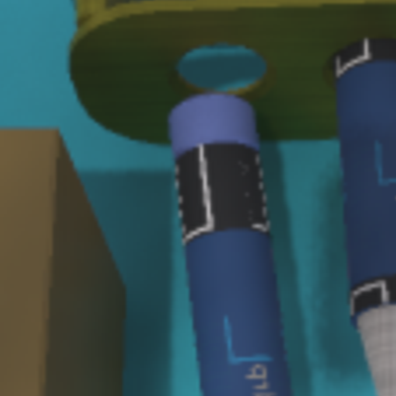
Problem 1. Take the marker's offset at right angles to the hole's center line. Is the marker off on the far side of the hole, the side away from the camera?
Yes
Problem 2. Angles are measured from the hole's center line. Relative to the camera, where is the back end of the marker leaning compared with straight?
Away from the camera
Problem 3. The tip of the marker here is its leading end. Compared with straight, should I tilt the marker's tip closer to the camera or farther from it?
Farther from the camera.
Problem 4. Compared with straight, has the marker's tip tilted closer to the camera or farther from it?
Closer to the camera.
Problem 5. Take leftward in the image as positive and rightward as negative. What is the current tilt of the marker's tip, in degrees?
5°
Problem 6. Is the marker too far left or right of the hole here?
left
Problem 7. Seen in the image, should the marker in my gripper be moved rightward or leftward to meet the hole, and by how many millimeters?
Rightward, 2.0 mm
